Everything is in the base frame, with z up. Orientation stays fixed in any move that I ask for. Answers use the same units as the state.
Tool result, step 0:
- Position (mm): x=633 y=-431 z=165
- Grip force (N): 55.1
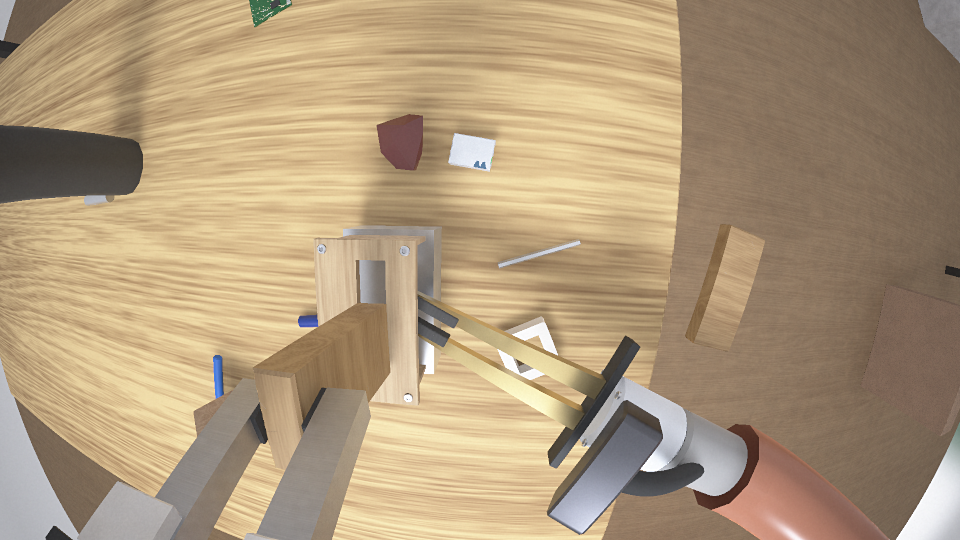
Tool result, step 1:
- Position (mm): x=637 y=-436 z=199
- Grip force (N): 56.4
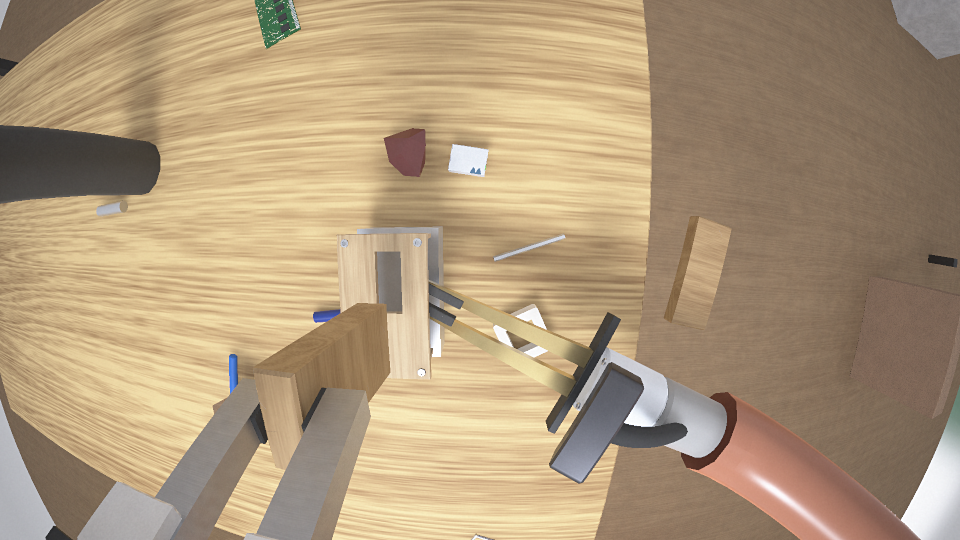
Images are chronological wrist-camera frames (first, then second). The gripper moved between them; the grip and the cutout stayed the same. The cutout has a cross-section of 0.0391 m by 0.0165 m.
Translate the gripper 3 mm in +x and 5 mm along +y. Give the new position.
x=640 y=-431 z=199
